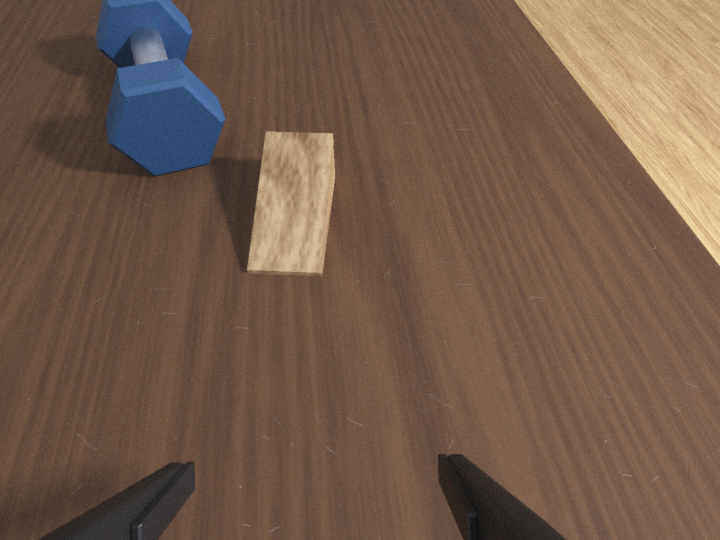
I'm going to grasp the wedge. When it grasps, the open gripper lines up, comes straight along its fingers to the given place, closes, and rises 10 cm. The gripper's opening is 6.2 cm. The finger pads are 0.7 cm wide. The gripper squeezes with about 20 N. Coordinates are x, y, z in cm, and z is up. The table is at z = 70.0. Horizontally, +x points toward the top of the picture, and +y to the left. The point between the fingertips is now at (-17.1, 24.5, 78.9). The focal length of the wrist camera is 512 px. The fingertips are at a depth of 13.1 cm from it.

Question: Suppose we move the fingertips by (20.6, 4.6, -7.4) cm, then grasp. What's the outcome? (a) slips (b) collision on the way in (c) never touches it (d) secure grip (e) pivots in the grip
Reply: b
